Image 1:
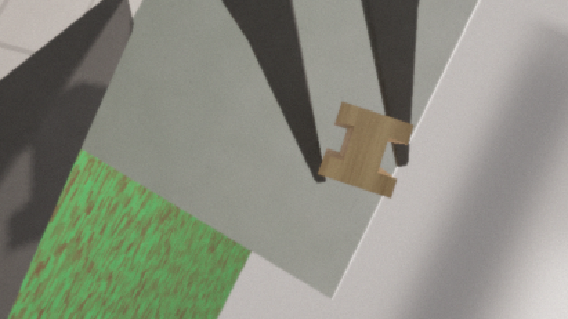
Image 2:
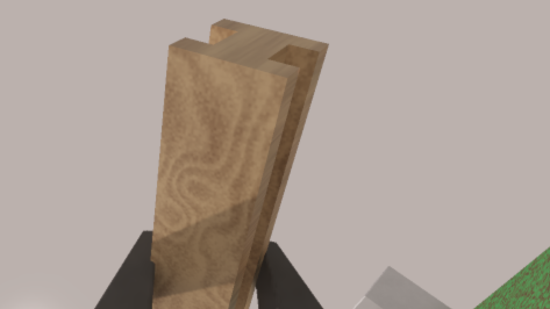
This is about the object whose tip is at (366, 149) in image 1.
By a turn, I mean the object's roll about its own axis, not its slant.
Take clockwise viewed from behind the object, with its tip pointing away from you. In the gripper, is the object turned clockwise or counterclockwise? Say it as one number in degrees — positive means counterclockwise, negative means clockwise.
29
